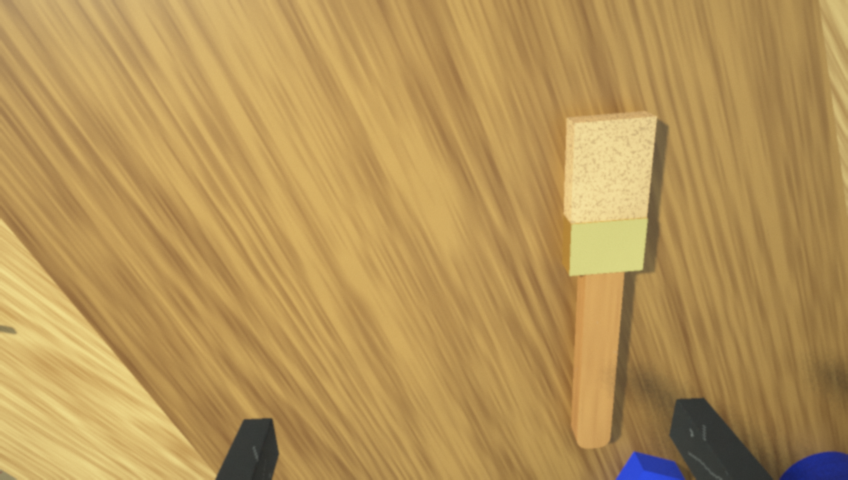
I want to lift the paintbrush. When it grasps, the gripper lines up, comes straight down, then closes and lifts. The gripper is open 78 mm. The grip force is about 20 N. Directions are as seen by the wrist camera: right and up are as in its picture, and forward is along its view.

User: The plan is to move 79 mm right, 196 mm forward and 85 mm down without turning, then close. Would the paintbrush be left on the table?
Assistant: Yes.

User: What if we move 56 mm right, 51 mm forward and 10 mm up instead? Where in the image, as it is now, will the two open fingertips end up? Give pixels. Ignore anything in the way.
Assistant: [516, 336] and [781, 324]

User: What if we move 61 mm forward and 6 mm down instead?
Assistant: [330, 384] and [581, 373]
